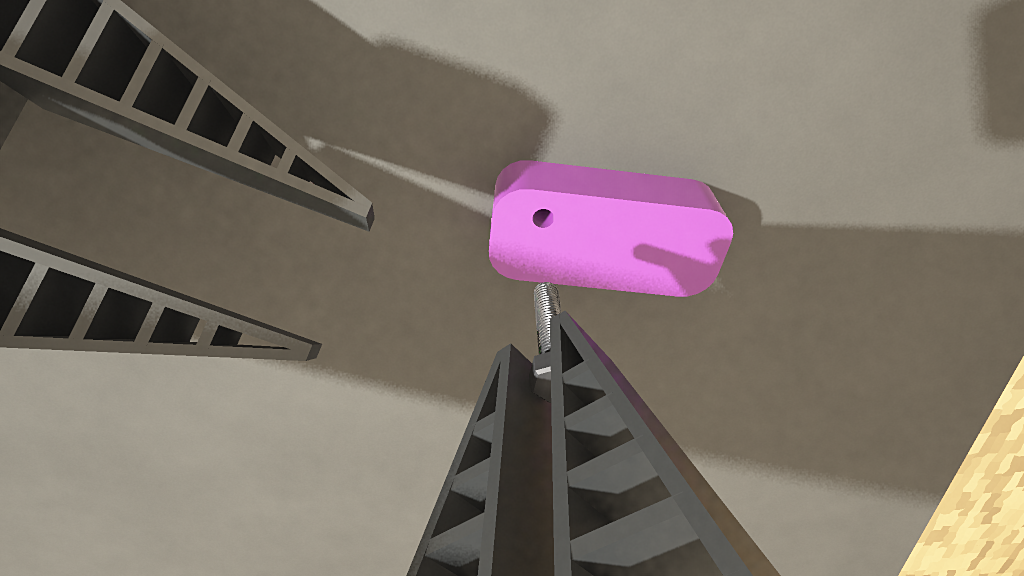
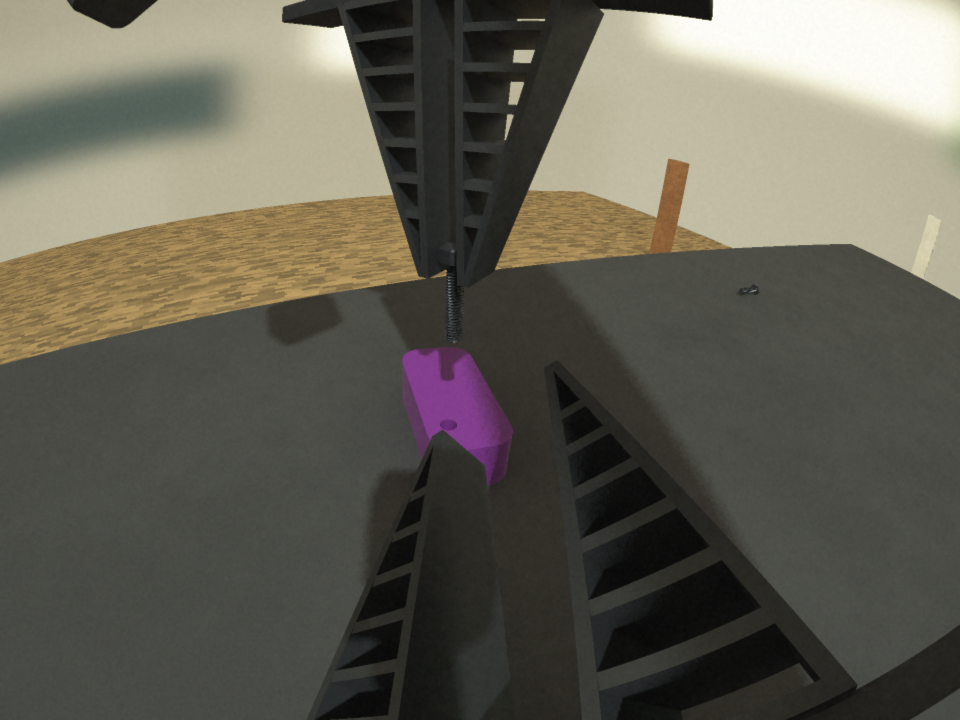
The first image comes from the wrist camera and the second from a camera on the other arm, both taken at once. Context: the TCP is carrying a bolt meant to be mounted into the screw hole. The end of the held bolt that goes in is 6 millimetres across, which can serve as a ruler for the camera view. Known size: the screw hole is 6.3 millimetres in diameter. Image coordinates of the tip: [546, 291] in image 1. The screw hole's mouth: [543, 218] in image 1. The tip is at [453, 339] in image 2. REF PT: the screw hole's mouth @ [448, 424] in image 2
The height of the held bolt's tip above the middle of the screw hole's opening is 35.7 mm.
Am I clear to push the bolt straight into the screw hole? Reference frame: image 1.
Yes. It's lined up and straight, so push it straight in.
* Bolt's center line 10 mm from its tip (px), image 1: [548, 317]
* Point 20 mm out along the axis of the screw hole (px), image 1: [545, 256]
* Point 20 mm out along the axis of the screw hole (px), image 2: [451, 378]
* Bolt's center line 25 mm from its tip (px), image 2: [456, 265]
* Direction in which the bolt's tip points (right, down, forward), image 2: [-0.05, 0.87, 0.49]
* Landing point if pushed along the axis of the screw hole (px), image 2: [447, 425]
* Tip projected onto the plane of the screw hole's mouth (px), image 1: [541, 217]
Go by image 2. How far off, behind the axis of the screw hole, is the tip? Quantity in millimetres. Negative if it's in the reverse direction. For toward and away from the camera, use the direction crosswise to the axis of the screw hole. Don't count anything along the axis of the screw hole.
-1
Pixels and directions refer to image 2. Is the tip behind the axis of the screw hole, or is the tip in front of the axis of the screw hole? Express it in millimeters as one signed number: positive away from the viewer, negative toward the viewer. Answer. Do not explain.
-1
